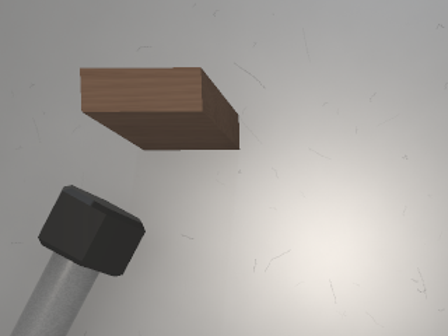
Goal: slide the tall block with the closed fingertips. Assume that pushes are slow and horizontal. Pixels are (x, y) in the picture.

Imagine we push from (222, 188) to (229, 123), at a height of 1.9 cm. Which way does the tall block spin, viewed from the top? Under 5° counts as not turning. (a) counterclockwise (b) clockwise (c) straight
a

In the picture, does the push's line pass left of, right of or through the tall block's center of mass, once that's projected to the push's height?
Right of it

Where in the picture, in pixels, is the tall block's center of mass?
(169, 113)
